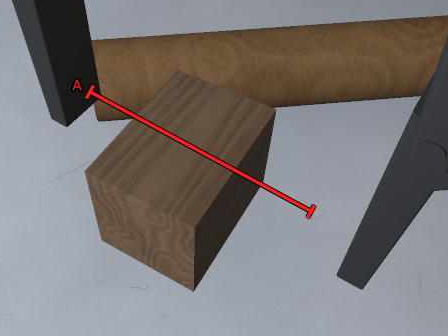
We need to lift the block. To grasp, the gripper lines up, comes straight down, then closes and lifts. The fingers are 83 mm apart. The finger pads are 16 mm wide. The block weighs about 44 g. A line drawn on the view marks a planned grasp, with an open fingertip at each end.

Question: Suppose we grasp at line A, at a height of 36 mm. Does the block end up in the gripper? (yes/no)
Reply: yes
